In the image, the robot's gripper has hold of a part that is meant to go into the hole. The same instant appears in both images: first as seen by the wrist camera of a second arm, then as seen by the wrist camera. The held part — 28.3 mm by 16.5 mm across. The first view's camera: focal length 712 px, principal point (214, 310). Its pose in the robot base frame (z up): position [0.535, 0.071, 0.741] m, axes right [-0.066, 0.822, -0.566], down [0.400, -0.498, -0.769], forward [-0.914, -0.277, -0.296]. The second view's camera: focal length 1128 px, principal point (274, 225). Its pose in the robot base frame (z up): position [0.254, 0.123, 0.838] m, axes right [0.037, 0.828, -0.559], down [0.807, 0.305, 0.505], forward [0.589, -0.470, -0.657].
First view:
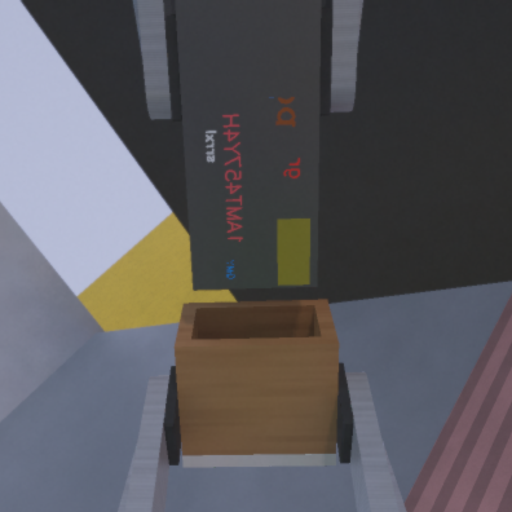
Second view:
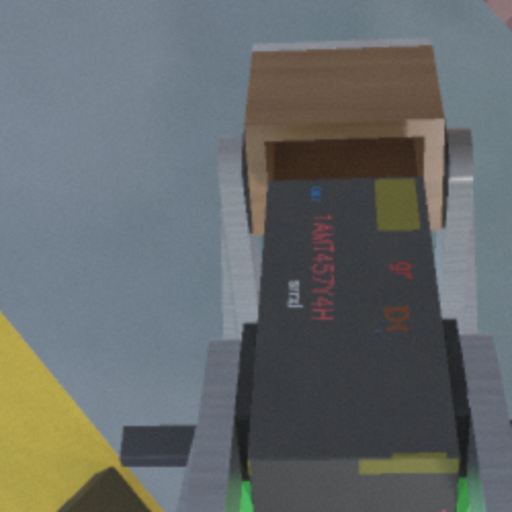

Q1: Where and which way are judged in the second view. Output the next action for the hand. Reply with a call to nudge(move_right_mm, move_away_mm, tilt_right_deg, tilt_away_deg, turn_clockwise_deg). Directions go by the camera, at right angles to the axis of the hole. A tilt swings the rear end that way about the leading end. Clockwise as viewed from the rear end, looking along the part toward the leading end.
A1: nudge(0.0, 0.0, 0, 0, 0)

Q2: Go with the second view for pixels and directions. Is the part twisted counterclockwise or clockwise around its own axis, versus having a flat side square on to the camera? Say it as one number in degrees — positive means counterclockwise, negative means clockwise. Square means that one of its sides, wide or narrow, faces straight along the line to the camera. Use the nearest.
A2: 0
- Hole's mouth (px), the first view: (255, 321)
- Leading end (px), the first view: (254, 276)
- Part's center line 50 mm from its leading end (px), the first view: (249, 53)
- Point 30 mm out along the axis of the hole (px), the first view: (252, 201)
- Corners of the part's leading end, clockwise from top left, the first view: (197, 266), (311, 263), (317, 287), (192, 291)
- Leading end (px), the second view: (346, 215)
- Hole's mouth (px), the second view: (345, 179)
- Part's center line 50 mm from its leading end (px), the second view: (351, 409)
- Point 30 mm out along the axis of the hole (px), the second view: (348, 276)
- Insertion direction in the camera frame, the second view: [0.04, -0.59, 0.81]
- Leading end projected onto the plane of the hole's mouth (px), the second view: (345, 179)
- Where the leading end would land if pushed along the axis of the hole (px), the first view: (255, 321)
